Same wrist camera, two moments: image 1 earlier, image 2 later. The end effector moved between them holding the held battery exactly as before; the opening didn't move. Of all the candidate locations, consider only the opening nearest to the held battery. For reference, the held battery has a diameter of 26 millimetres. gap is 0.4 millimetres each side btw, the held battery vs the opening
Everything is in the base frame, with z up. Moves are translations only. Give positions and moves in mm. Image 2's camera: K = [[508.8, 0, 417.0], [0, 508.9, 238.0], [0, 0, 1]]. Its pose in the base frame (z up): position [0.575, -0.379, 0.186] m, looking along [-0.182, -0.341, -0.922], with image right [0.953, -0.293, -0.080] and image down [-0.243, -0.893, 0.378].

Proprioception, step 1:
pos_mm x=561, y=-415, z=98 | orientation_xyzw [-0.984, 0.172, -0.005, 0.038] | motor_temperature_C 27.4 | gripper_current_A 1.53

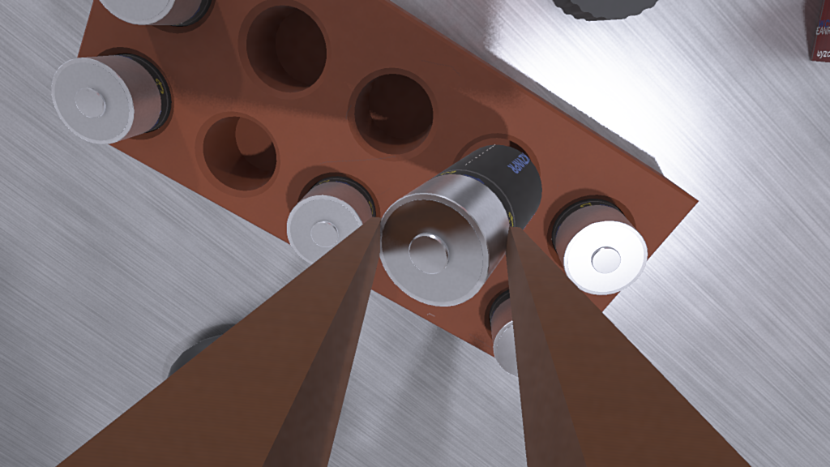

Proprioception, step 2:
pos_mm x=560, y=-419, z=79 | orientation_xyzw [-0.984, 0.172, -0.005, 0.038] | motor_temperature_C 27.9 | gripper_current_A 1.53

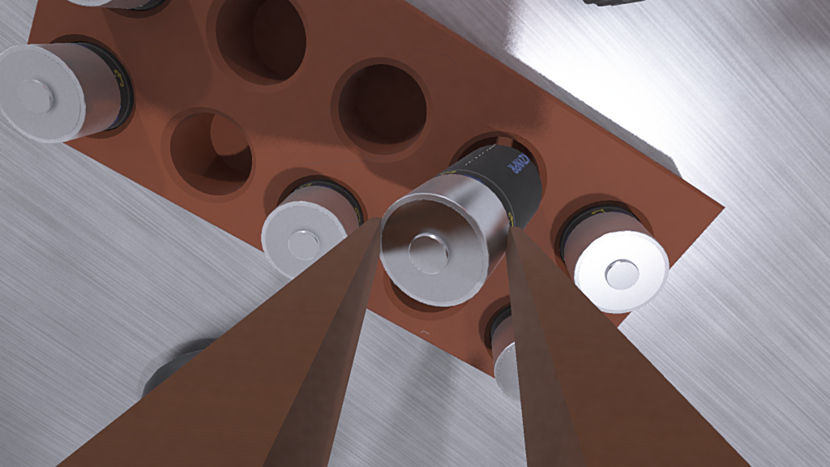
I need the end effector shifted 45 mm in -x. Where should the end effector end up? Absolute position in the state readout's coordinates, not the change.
x=515, y=-419, z=79
